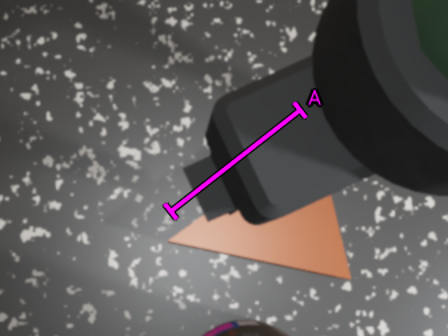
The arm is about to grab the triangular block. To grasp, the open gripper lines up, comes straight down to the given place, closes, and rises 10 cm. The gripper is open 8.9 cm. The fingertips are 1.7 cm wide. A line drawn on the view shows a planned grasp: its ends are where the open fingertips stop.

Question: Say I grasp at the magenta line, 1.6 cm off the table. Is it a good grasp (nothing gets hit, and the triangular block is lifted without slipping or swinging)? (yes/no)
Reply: no
